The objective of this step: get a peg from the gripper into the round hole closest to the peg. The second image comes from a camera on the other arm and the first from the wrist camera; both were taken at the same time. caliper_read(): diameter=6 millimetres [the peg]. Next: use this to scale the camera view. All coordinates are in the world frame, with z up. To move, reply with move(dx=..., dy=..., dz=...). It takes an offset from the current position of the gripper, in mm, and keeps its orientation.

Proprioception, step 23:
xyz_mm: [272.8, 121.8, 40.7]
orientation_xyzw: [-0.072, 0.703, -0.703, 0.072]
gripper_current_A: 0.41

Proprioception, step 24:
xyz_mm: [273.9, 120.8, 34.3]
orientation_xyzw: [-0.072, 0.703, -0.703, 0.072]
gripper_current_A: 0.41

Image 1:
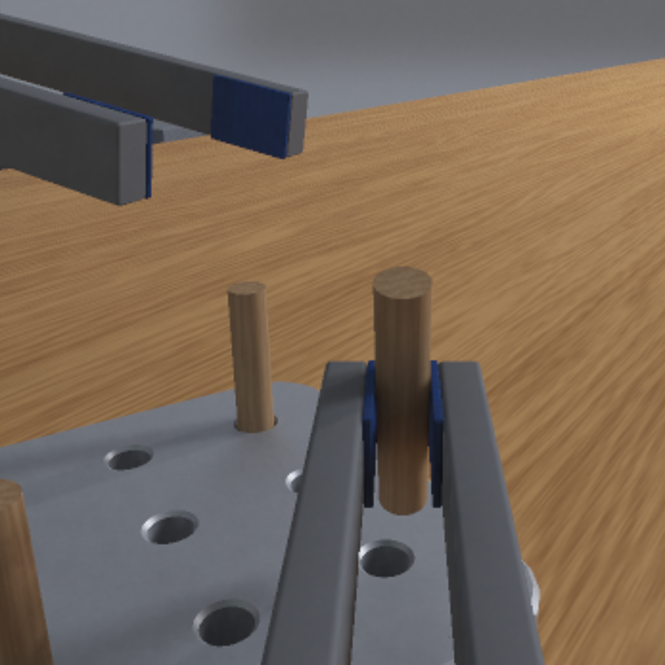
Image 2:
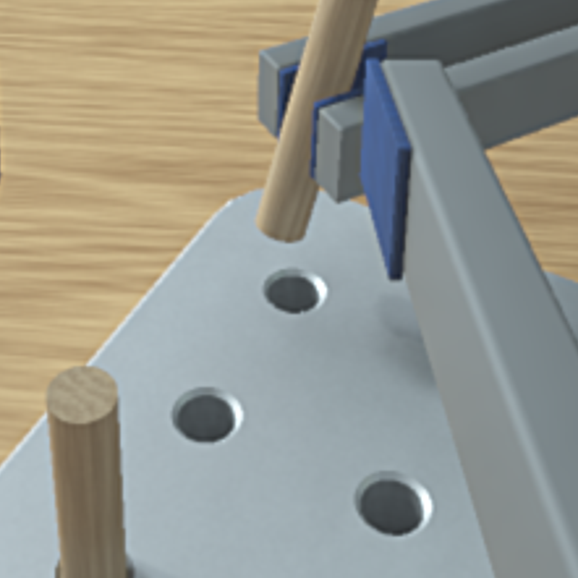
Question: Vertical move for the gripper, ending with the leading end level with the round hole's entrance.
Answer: move(dx=0.0, dy=0.0, dz=-8.4)

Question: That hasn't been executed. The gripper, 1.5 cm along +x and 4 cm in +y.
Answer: move(dx=15.0, dy=40.0, dz=0.0)

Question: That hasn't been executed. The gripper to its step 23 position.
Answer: move(dx=-1.1, dy=1.0, dz=6.4)
